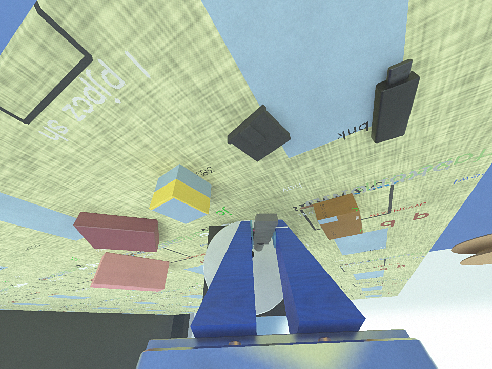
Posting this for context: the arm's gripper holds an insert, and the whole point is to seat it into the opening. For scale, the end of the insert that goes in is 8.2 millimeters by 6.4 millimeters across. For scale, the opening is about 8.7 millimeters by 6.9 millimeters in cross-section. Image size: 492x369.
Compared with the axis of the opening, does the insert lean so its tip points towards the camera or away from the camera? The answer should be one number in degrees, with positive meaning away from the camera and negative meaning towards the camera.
1

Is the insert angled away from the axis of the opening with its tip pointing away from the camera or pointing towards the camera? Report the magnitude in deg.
away, 1°

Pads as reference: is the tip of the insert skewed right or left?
left

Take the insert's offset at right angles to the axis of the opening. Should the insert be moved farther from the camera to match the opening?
No

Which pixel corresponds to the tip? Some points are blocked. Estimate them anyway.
(258, 246)

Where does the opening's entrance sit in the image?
(249, 254)

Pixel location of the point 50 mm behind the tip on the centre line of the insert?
(266, 221)

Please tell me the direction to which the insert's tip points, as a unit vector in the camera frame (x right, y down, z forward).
[-0.05, 0.58, 0.81]

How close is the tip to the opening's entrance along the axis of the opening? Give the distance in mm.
Hard to tell from this far: probably 0 to 14 mm. A closer look would settle it.

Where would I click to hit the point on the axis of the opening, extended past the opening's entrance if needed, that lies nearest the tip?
(249, 250)

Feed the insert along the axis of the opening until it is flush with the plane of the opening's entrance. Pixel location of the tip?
(257, 250)
